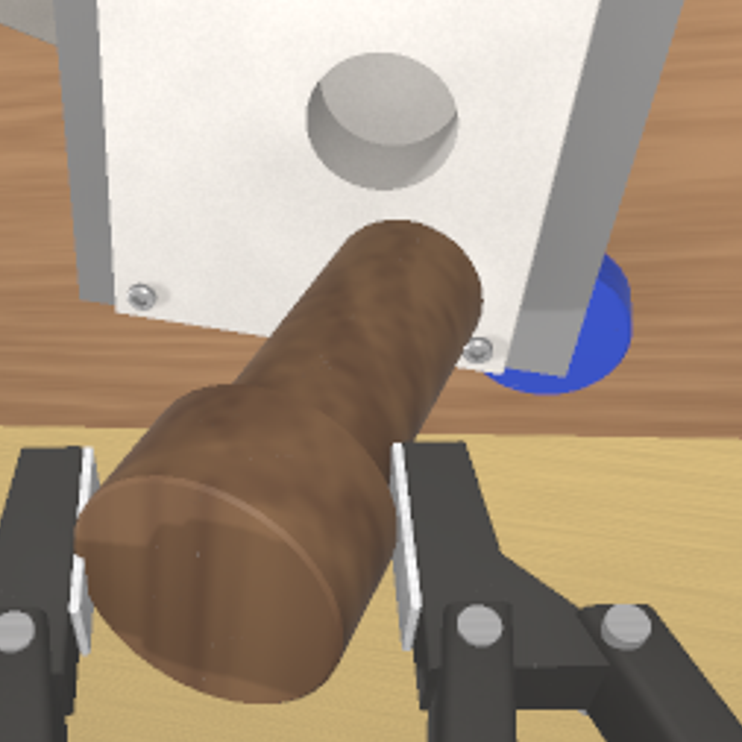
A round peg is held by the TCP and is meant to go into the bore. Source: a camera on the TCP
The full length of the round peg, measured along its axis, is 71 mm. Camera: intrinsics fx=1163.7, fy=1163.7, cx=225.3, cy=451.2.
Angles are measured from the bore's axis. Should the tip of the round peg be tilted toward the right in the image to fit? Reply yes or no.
no
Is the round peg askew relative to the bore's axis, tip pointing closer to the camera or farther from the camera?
Farther
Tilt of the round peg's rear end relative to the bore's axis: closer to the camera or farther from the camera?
Closer
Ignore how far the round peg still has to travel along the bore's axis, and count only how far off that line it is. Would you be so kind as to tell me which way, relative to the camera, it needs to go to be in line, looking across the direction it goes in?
Toward the camera
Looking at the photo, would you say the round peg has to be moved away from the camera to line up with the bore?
No
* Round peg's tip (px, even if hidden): [409, 285]
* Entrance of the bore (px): [381, 124]
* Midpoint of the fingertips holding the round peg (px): [242, 469]
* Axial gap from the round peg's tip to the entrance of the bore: 22.7 mm
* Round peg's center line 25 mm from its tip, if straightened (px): [389, 398]
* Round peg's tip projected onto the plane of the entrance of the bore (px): [424, 200]
